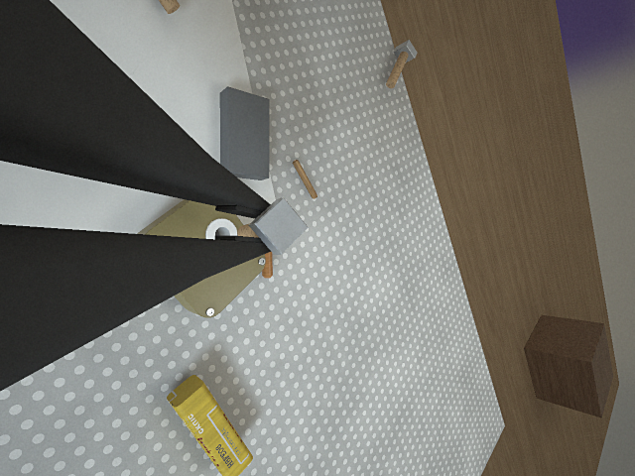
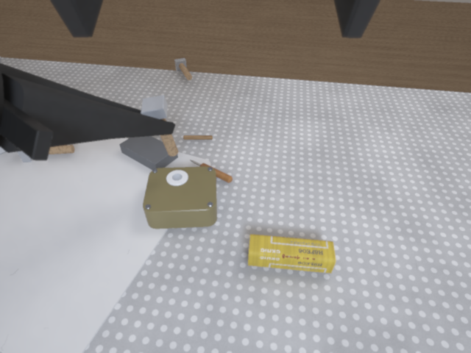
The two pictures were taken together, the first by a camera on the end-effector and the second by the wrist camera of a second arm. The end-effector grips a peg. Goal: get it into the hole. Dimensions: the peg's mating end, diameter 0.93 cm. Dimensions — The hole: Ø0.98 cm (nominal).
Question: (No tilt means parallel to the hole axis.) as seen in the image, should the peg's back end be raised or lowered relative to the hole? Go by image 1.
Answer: it should be lowered.
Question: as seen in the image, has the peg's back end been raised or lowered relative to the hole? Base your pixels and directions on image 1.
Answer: it's been raised.
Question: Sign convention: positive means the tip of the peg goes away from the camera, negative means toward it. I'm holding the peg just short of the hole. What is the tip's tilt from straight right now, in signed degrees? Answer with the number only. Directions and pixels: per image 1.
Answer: 11
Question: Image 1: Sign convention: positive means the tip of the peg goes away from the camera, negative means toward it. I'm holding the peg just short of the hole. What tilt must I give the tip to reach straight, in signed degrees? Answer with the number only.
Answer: -11
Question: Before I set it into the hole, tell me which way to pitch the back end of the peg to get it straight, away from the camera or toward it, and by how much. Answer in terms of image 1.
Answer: Away from the camera by 11°
